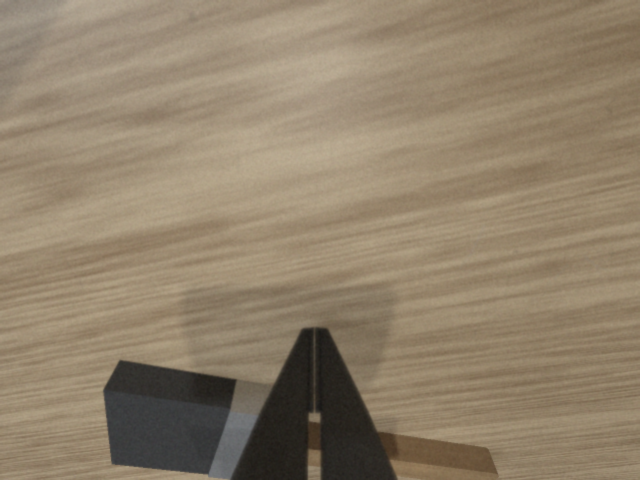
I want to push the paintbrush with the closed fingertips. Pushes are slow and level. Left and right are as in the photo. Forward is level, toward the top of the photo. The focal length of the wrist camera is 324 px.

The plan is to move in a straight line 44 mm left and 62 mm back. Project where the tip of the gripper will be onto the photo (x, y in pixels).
[217, 422]

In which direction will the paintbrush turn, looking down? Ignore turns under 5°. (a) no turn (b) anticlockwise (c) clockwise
b

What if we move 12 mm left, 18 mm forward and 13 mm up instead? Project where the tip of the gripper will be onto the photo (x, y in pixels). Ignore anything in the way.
[269, 329]

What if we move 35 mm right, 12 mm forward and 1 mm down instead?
[426, 302]

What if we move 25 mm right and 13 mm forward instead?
[396, 303]
